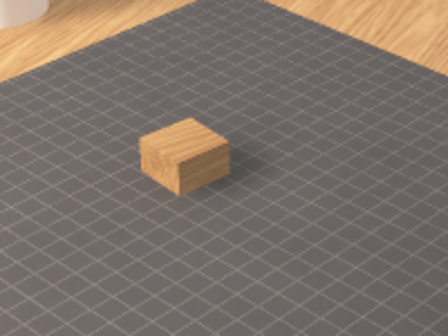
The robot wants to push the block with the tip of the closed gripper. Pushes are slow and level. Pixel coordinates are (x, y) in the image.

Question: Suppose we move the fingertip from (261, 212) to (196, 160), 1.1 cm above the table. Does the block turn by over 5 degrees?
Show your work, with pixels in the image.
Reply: In the image, it goes mostly left.
The center of mass is at (185, 156). Projected to the push's height, it's at (184, 151).
The push's line passes through the center of mass.
Pushing left, through the center of mass, slides it with almost no turn.
Answer: No
